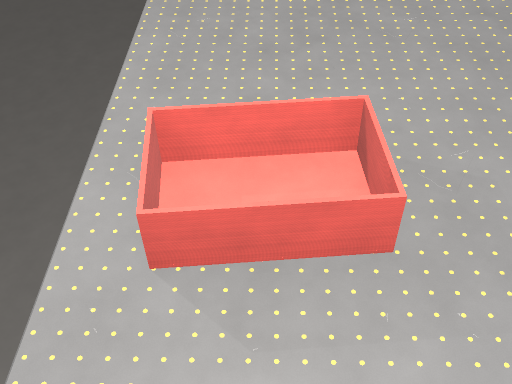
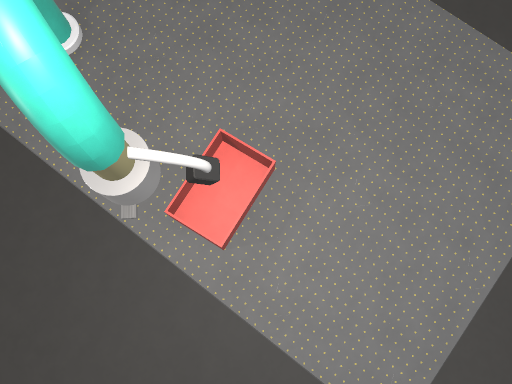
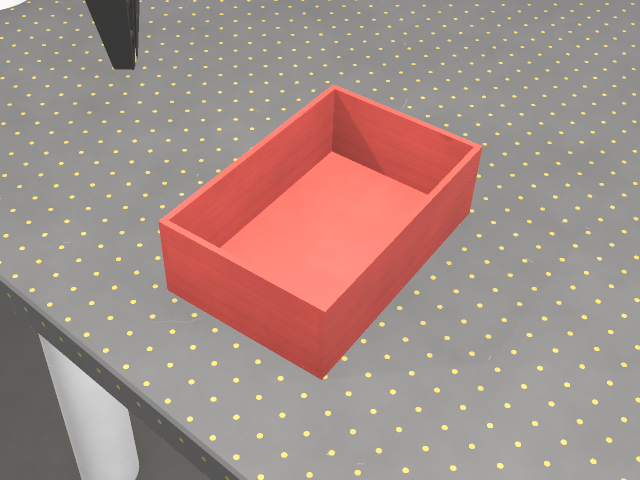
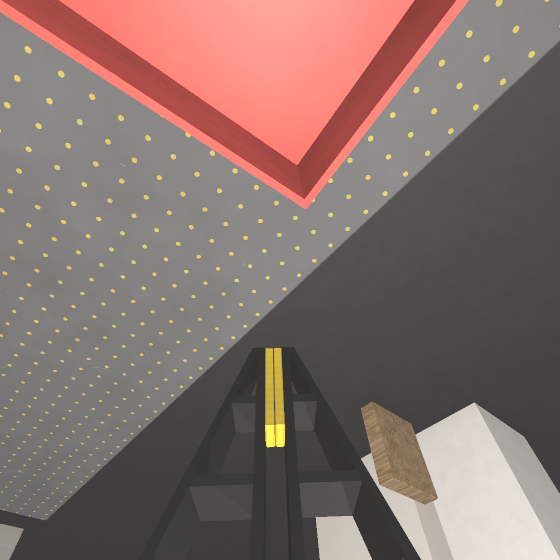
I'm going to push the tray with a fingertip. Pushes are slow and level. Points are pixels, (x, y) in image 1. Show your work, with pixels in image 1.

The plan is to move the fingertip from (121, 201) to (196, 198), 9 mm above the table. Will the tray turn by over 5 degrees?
Center of mass: (265, 184)
The line of the push goes through the center of mass.
That leaves almost no lever to turn it.
Answer: No.
